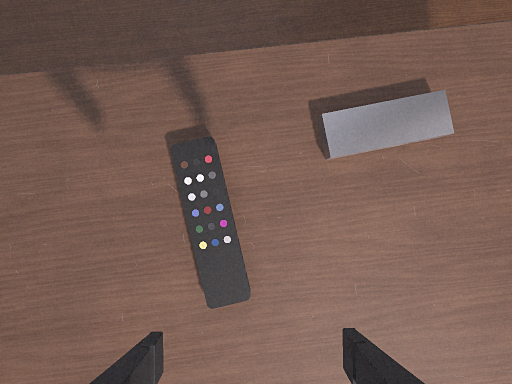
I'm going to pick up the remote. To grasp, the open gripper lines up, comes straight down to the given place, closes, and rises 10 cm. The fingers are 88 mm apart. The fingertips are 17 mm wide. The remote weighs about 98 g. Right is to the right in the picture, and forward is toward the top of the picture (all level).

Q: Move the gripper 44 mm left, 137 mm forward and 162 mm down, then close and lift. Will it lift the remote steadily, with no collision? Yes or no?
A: No

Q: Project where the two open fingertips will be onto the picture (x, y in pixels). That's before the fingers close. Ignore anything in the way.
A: [164, 135] and [252, 134]

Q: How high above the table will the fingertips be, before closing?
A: 7 mm

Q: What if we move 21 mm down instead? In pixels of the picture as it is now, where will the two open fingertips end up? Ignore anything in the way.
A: [174, 333] and [331, 330]

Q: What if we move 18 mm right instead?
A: [199, 351] and [377, 348]
